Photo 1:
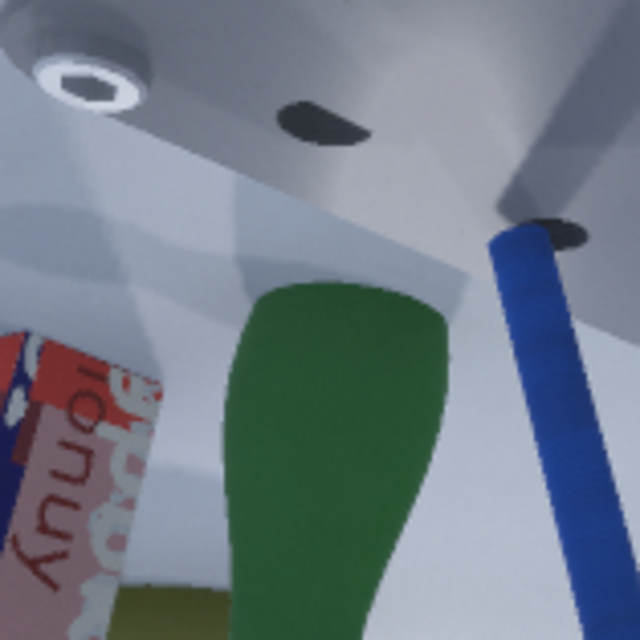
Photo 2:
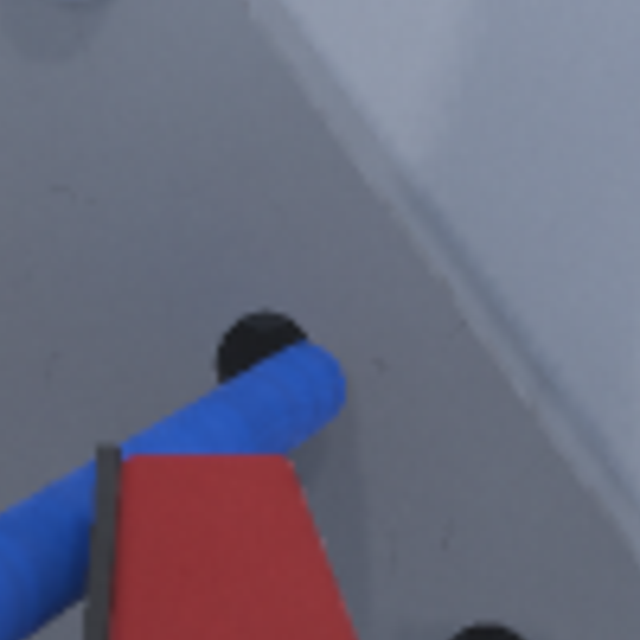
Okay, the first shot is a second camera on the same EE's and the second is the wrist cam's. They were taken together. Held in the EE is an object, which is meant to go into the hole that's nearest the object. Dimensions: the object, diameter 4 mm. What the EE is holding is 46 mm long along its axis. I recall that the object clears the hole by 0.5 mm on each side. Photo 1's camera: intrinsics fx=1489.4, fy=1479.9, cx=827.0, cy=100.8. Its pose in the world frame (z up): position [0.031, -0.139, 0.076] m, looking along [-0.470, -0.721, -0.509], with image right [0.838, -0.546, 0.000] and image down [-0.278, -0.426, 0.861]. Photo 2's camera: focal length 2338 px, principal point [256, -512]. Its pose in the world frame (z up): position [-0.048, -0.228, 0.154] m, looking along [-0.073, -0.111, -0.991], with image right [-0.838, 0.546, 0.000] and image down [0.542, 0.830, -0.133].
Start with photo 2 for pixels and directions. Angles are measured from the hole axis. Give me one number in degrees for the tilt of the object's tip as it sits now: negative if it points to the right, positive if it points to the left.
-18°
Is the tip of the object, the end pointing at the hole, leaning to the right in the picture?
Yes
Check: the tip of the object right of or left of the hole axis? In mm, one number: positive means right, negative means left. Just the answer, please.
2.0
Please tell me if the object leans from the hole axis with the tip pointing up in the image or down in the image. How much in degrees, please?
down, 2 degrees
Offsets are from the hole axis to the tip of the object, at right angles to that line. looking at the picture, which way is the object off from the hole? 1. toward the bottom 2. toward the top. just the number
1
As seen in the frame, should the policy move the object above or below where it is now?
Above
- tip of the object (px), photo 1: [518, 239]
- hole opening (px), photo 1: [552, 234]
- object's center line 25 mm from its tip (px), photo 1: [613, 611]
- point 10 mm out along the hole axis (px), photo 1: [537, 376]
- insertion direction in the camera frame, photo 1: [0.00, -0.86, 0.51]
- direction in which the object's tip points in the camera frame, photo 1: [-0.32, -0.84, 0.45]
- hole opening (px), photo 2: [265, 363]
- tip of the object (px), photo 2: [306, 386]
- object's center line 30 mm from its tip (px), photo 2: [69, 538]
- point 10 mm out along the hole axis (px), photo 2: [266, 415]
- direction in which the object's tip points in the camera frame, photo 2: [0.32, 0.17, 0.93]
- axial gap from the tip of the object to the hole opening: 0.8 mm
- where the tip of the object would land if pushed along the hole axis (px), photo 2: [306, 382]
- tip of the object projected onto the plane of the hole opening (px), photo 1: [519, 228]
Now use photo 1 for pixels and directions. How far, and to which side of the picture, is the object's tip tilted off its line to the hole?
19° to the left
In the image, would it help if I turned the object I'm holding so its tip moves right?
Yes
